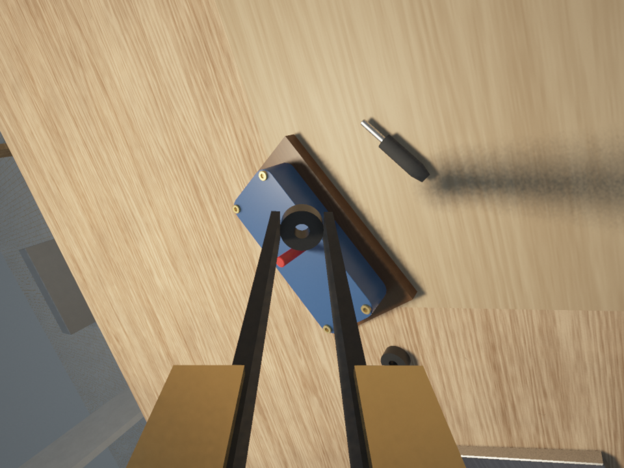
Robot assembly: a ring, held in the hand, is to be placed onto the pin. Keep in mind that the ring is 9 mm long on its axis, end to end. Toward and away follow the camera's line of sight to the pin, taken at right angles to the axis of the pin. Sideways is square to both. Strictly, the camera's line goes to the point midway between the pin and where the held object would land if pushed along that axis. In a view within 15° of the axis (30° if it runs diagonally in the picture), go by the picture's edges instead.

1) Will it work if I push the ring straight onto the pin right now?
Not yet. Swing the ring's tail end 21 degrees up in the image and 27 degrees farther from the camera, pivoting on its leading end. Shift the ring 11.3 mm down in the image and 41.3 mm farther from the camera. Then slide it straight on.
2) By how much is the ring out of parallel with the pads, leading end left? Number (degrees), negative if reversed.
0
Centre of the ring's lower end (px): (301, 223)
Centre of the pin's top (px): (279, 262)
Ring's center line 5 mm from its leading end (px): (301, 227)
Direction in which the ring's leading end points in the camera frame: [-0.02, -0.42, 0.91]
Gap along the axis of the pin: 11.9 mm
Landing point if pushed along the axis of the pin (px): (314, 216)
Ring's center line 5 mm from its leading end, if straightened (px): (296, 226)
